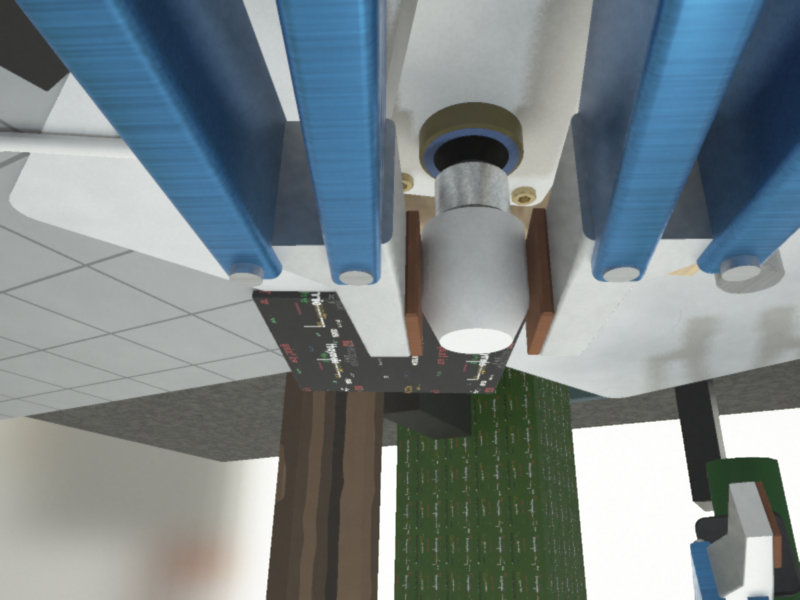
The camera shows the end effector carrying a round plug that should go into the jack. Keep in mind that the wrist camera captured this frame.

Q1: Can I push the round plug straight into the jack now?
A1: Yes. It's lined up and straight, so guide it straight in.
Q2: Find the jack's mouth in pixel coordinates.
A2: (471, 158)
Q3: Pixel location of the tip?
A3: (470, 174)
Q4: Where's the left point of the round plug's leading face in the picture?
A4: (445, 176)
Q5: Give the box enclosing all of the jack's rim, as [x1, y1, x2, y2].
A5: [433, 134, 509, 180]
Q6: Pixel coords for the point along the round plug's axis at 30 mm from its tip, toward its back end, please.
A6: (474, 309)
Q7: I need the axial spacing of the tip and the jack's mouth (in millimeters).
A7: 4 mm
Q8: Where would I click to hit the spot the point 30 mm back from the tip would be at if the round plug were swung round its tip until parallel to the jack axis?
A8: (475, 309)
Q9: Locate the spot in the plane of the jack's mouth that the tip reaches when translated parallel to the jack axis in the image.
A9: (470, 159)
